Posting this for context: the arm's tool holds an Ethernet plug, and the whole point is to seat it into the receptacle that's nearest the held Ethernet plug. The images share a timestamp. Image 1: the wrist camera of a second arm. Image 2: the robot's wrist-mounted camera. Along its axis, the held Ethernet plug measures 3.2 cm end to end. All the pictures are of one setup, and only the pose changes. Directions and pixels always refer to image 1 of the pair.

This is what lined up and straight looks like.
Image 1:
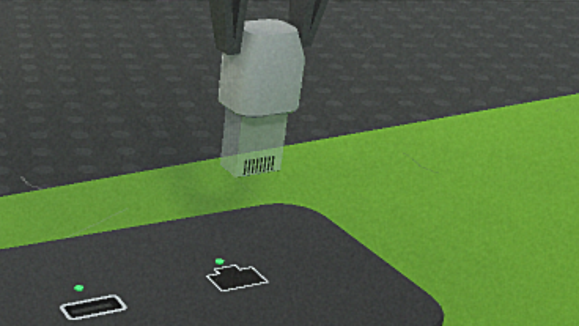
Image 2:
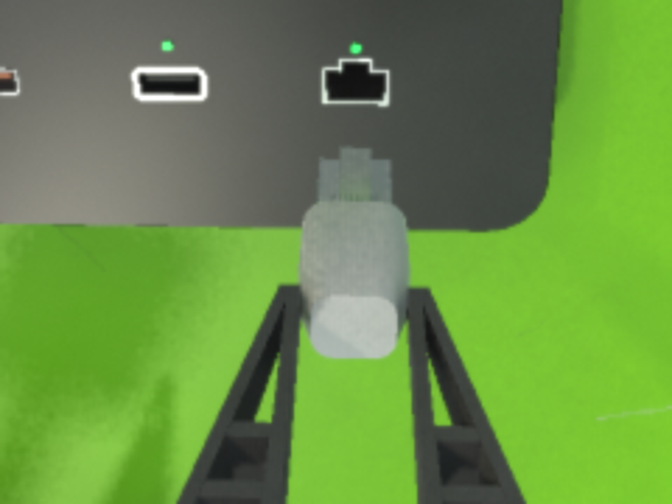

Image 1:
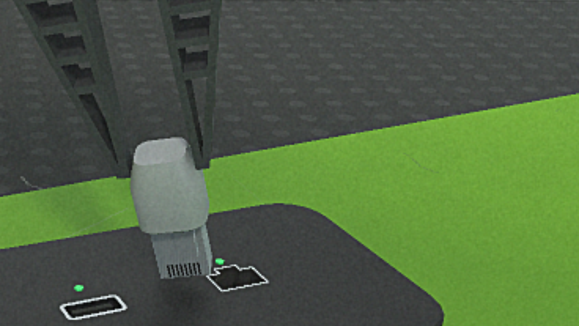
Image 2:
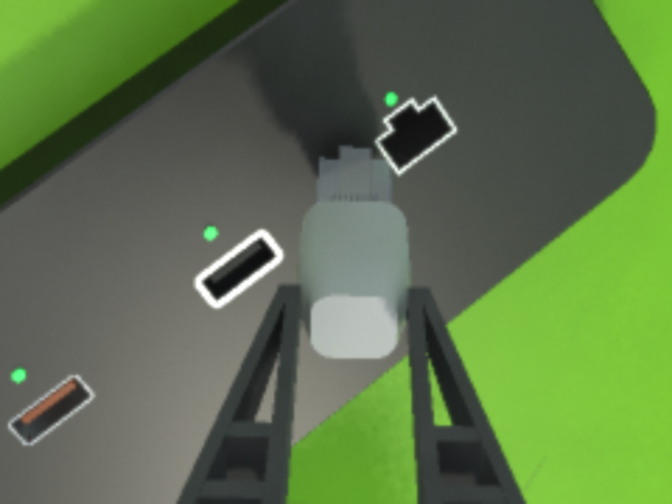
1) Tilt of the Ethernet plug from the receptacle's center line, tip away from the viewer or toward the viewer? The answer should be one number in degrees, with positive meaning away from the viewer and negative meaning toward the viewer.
9

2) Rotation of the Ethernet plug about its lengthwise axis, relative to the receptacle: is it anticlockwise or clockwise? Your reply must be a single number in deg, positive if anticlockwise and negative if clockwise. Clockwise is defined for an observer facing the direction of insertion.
-33

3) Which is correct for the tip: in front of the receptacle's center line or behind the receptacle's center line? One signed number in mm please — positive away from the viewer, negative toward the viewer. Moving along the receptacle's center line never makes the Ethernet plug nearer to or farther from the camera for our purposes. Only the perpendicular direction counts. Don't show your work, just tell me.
-3.9
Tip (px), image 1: (186, 268)

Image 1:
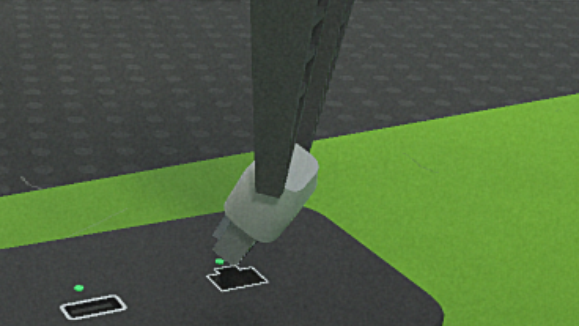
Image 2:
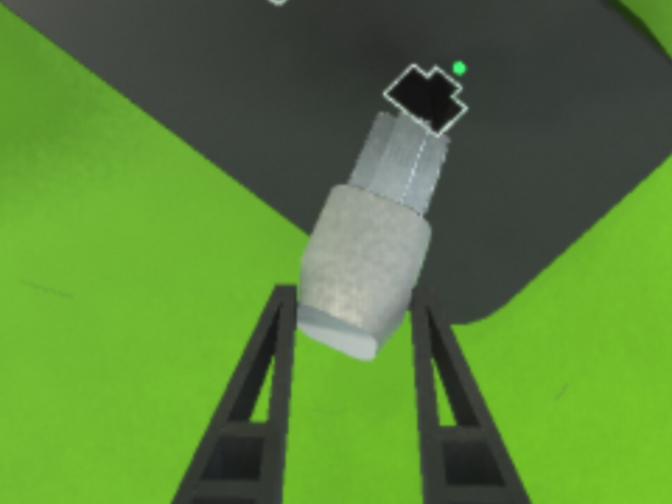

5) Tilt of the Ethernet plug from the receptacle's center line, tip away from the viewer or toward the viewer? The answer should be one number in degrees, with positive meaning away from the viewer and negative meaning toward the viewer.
29

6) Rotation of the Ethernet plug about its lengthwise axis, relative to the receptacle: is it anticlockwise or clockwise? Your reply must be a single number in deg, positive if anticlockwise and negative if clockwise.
33

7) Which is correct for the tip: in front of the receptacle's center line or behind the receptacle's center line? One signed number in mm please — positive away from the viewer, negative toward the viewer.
-2.9
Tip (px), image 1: (236, 243)

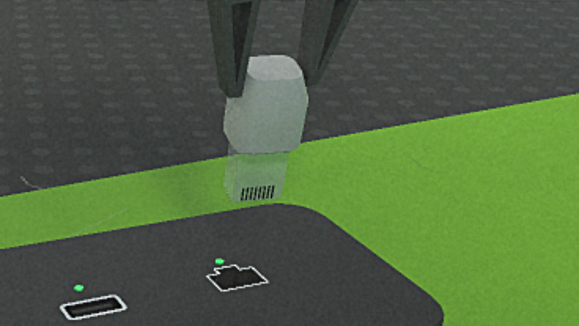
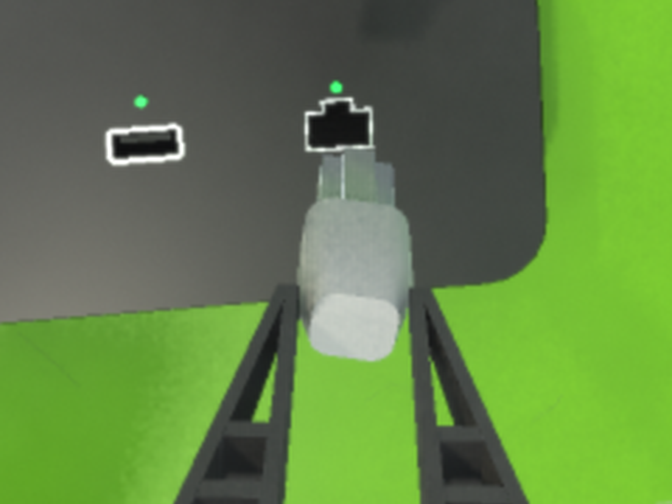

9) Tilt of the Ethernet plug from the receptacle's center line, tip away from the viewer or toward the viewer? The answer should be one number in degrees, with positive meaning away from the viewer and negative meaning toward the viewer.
11

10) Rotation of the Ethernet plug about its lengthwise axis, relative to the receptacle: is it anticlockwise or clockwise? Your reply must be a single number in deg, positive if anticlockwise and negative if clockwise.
-12

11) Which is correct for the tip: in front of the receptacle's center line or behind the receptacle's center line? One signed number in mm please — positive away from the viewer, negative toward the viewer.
1.9
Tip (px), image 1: (251, 192)
